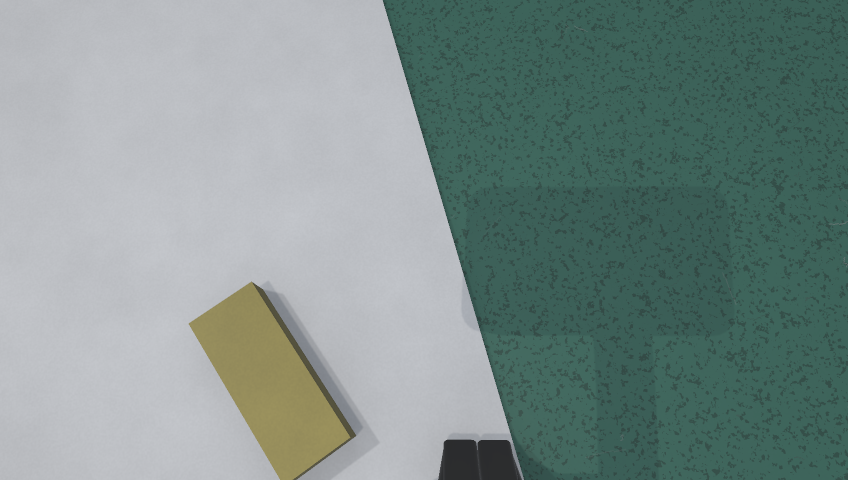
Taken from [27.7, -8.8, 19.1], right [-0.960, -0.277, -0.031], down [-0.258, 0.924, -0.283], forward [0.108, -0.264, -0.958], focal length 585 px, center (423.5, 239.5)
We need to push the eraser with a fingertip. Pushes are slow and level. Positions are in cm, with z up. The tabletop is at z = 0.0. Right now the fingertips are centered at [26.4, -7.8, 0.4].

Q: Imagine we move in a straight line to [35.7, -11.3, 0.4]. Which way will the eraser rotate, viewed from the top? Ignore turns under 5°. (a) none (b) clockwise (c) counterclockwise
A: c
